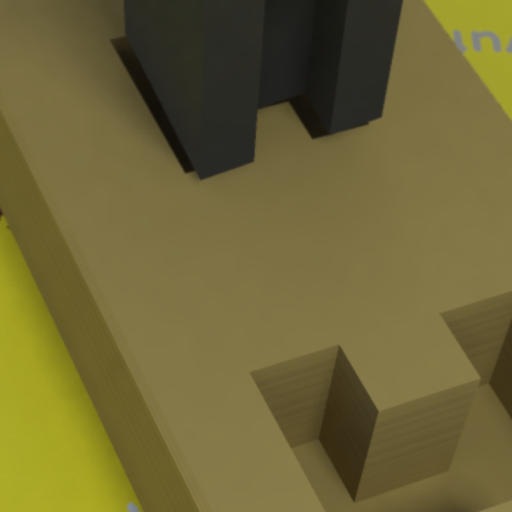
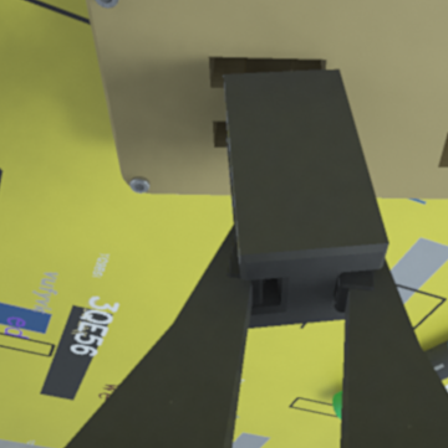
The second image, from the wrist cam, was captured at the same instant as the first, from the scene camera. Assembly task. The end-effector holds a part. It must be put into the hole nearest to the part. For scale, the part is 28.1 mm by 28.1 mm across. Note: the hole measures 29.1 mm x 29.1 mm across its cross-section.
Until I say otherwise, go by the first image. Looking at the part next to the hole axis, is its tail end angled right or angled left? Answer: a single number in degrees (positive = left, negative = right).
2

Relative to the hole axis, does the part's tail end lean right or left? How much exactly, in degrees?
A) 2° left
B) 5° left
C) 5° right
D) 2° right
A

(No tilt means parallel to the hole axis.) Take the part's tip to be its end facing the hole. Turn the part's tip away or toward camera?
toward

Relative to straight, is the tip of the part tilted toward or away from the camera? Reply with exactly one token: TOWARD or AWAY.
AWAY

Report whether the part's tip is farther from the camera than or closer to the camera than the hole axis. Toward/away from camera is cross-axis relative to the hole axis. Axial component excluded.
Closer

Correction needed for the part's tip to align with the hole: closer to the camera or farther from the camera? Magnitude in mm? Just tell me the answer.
Farther, 3 mm

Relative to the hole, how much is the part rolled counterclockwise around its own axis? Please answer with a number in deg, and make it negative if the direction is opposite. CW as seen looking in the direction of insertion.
0

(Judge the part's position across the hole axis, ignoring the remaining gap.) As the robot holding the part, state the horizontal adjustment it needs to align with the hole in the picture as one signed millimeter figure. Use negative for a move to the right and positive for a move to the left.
+2 mm

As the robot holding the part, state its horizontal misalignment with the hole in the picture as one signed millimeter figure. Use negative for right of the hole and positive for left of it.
-2 mm

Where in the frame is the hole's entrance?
(237, 81)

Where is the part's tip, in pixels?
(251, 79)

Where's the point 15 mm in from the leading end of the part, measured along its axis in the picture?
(255, 9)

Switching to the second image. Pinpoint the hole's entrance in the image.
(267, 105)

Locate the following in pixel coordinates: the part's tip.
(279, 111)

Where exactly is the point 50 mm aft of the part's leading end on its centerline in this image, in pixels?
(308, 276)

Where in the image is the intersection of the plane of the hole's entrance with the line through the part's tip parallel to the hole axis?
(279, 104)

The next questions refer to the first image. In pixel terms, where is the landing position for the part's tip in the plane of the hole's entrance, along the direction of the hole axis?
(249, 95)
